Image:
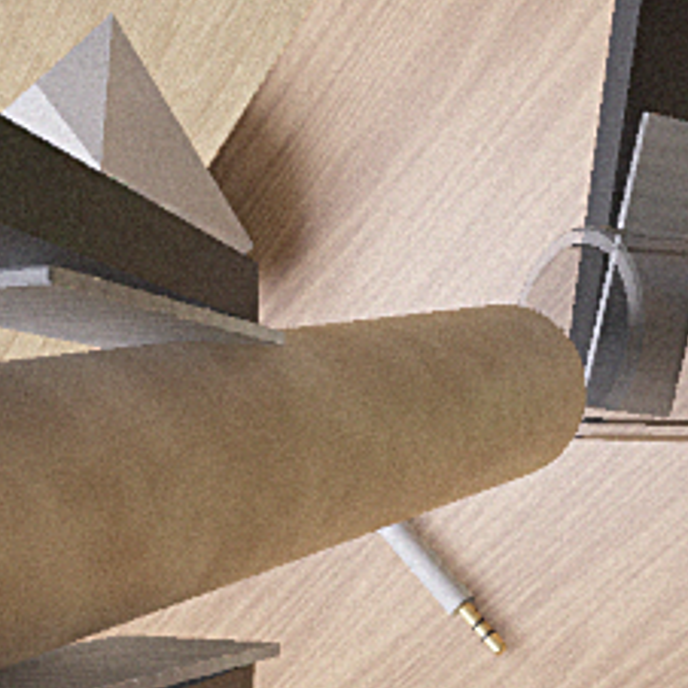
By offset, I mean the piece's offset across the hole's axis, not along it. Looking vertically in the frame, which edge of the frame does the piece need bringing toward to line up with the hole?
The top edge
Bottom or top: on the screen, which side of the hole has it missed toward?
bottom
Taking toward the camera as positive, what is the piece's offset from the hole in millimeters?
1.6 mm
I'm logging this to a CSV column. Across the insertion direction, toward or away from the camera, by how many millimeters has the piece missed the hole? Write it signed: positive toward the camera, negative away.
1.6
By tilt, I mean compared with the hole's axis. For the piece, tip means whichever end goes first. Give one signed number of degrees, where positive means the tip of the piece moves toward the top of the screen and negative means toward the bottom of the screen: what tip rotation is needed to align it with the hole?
-5
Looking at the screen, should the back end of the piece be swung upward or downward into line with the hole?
upward
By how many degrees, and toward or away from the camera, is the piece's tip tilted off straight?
34 degrees, away from the camera.
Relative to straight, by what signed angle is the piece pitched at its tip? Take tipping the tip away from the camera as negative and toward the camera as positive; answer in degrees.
-34°
